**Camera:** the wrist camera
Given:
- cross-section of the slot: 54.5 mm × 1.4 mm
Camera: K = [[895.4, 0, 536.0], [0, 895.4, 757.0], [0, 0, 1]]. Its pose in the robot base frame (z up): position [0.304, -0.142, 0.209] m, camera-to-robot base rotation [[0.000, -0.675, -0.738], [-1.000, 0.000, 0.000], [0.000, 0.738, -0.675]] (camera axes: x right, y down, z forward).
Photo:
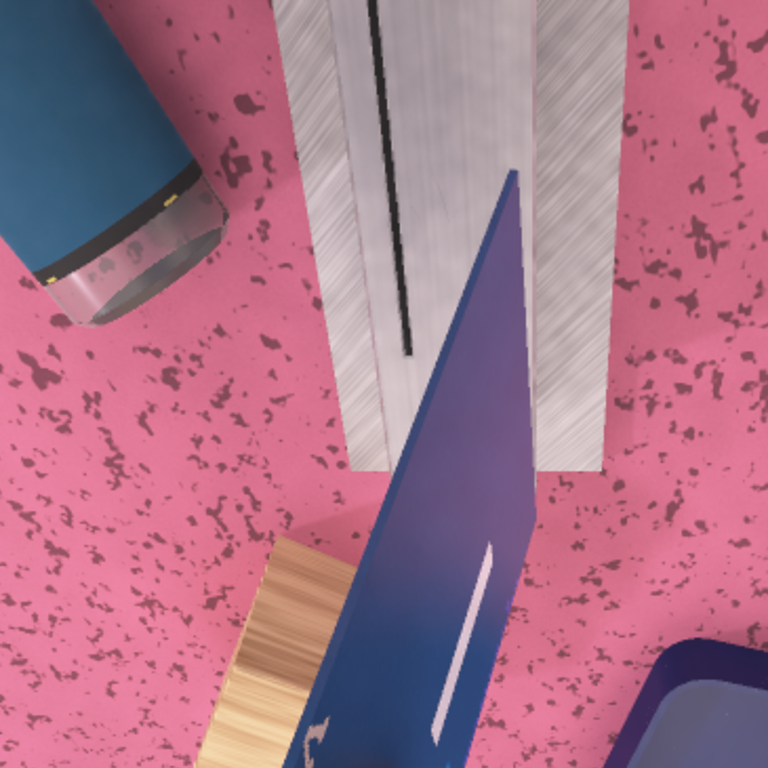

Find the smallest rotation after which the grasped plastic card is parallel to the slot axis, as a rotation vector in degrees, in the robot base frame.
[13, 18, 0]
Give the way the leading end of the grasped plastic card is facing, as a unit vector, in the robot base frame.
[0.30, -0.22, -0.93]
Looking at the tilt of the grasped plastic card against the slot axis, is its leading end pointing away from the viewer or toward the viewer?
toward
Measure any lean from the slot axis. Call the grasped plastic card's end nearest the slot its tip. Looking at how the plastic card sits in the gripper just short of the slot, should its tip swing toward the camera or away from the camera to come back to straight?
Its tip should swing 20° away from the camera.
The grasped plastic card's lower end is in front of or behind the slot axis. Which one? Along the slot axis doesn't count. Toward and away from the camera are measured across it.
behind
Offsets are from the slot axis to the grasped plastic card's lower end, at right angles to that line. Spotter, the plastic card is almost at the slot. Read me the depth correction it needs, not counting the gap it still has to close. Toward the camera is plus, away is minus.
+2.4 mm
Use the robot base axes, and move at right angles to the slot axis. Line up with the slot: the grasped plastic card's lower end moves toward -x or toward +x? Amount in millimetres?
8.1 mm +x
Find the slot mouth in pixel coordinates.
(391, 187)
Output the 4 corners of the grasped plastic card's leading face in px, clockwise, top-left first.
(511, 181), (519, 182), (536, 512), (530, 511)
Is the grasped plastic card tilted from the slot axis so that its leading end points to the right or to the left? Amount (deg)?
8° right
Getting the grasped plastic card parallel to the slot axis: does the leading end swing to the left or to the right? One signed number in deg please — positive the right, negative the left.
-8
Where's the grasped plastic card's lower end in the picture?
(526, 379)
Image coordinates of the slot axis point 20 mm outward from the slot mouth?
(376, 229)
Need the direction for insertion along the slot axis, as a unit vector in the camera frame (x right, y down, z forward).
[0.00, -0.74, 0.67]
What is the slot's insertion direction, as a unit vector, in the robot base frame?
[0.00, 0.00, -1.00]
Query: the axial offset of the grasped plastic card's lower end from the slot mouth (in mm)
50.9
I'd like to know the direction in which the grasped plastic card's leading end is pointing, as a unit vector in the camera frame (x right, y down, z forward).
[0.22, -0.89, 0.40]
